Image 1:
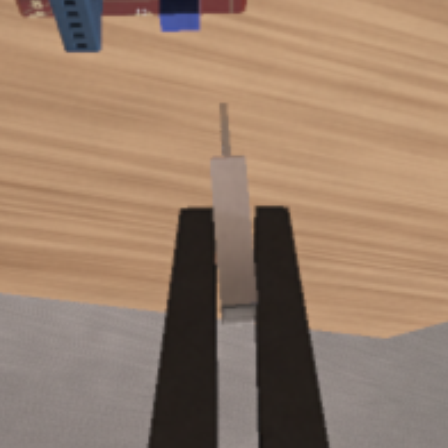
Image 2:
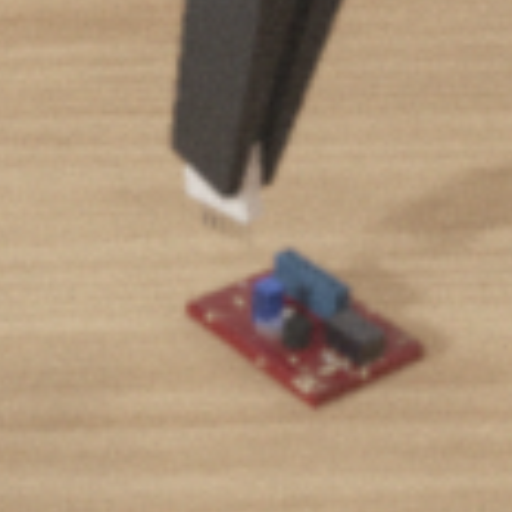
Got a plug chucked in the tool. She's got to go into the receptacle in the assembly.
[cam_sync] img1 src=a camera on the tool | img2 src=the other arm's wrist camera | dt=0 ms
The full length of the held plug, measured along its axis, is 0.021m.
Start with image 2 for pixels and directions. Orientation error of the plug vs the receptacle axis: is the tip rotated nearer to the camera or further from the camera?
nearer

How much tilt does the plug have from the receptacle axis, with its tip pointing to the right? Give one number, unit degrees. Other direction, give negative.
6

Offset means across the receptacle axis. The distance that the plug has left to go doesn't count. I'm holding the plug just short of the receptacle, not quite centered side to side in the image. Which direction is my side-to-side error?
Leftward.

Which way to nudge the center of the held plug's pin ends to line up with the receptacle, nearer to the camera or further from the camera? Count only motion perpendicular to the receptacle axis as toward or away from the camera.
further

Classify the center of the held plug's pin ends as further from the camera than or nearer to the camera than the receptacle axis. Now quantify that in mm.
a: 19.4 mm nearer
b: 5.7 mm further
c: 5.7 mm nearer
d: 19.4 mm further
c

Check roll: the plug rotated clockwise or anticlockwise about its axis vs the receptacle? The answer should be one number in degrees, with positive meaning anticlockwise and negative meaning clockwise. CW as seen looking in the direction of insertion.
0
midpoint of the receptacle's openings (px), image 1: (73, 20)
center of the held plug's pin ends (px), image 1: (223, 121)
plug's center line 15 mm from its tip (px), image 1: (234, 261)
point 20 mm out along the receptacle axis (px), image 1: (67, 204)
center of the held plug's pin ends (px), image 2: (226, 235)
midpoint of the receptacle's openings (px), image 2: (312, 268)
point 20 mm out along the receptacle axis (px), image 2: (320, 170)
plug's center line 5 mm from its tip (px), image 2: (224, 209)
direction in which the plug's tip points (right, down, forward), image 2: [0.06, 0.94, 0.33]
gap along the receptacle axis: 8.9 mm
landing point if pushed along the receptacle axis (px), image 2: (224, 279)
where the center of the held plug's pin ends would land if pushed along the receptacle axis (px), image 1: (222, 44)

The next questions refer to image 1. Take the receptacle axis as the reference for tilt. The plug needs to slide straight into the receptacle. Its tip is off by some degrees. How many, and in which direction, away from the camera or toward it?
5 degrees, toward the camera.

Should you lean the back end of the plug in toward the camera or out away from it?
toward

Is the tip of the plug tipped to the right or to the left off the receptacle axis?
left

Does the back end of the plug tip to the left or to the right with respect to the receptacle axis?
right
